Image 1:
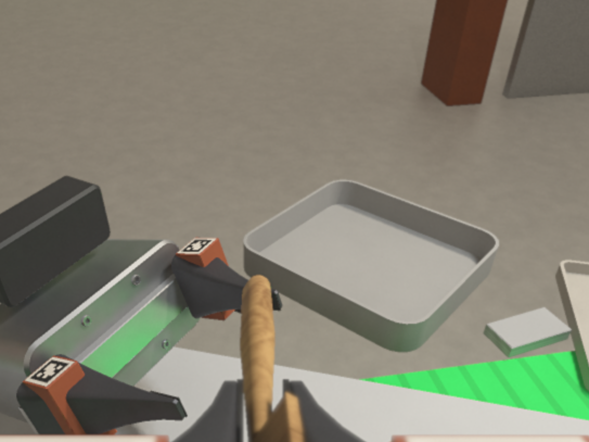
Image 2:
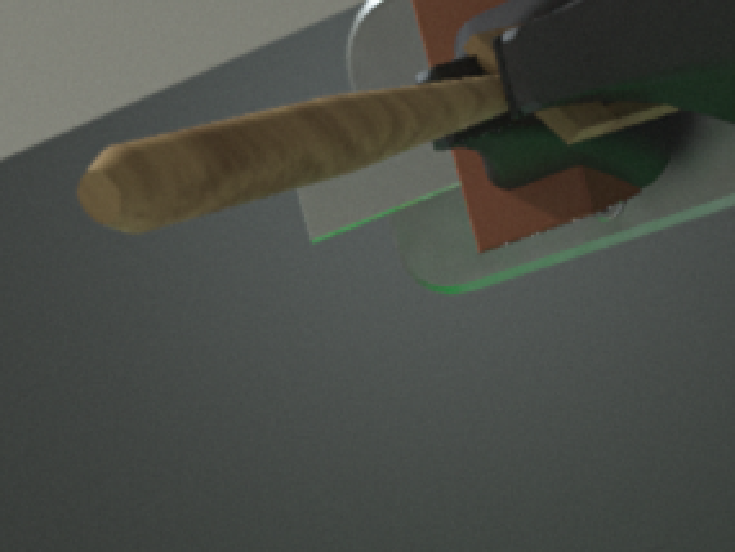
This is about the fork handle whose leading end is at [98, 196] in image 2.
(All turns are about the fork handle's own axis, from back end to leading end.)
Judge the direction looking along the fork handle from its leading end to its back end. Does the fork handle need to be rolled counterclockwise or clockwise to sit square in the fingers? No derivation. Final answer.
clockwise

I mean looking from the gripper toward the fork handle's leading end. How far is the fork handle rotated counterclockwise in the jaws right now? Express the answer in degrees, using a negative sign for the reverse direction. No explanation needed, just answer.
-30

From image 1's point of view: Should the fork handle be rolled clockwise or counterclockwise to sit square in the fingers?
counterclockwise
